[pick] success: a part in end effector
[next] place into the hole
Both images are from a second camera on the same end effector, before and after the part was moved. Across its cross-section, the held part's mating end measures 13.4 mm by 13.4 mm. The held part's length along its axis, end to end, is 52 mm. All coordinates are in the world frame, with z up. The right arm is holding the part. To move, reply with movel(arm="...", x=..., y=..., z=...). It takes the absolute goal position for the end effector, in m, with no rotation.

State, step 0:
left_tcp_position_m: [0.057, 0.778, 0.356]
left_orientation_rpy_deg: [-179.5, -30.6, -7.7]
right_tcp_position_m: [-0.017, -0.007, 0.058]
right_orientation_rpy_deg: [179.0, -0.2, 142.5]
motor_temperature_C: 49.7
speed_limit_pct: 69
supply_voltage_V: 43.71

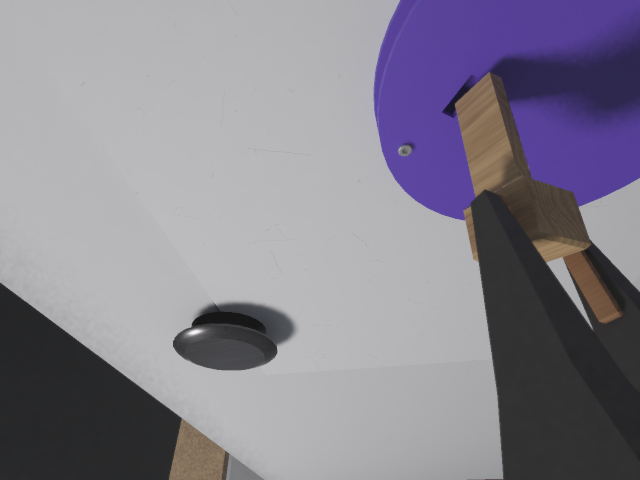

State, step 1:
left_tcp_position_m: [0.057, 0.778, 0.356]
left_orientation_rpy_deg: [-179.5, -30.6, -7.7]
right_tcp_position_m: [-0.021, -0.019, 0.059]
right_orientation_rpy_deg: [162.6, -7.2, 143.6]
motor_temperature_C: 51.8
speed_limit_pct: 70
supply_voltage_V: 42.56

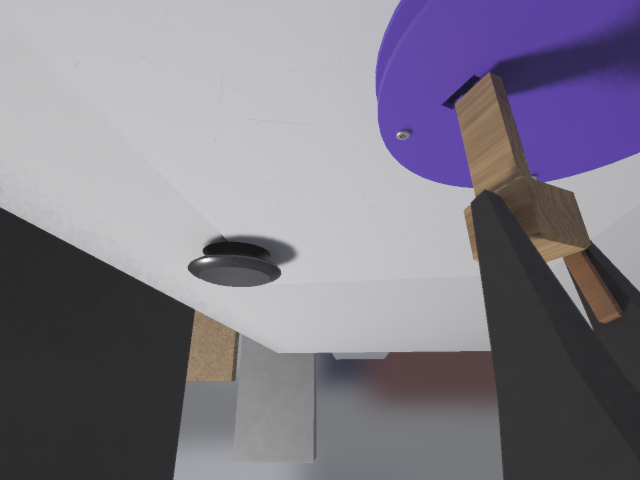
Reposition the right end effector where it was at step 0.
movel(arm="right", x=-0.017, y=-0.007, z=0.058)
